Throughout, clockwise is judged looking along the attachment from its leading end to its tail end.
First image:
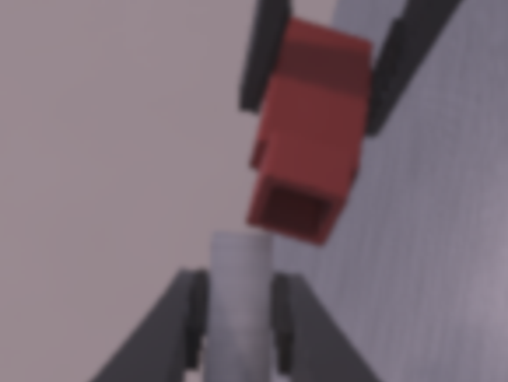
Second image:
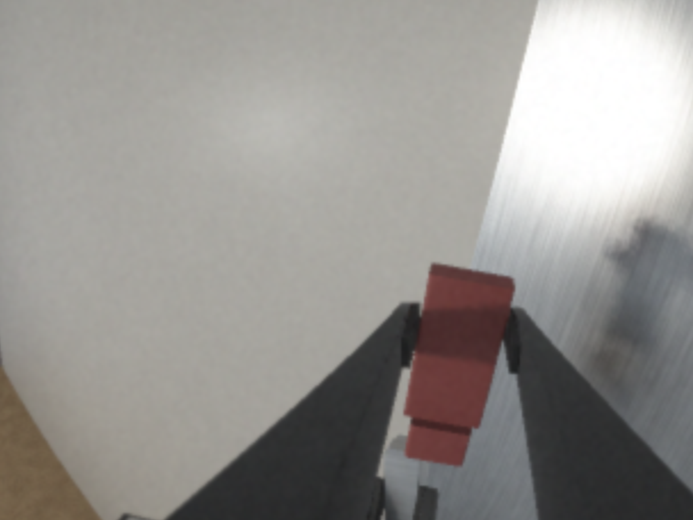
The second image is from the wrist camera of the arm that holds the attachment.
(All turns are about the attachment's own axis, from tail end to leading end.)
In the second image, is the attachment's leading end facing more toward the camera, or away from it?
away
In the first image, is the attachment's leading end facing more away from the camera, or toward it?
toward
